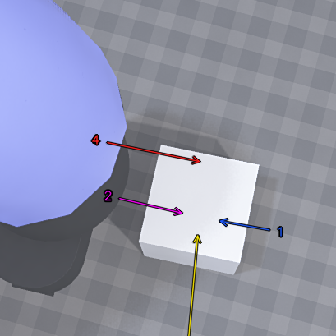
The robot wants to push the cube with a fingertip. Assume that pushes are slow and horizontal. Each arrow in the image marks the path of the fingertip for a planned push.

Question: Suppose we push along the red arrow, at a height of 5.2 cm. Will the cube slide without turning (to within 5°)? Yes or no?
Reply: No
